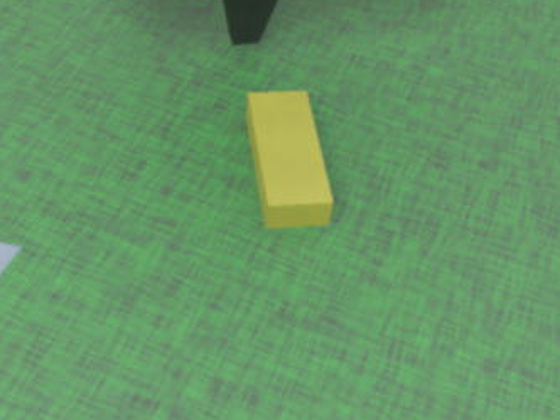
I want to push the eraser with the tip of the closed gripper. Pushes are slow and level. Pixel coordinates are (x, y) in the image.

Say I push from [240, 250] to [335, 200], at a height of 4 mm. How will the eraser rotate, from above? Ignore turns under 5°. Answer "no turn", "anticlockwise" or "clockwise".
anticlockwise
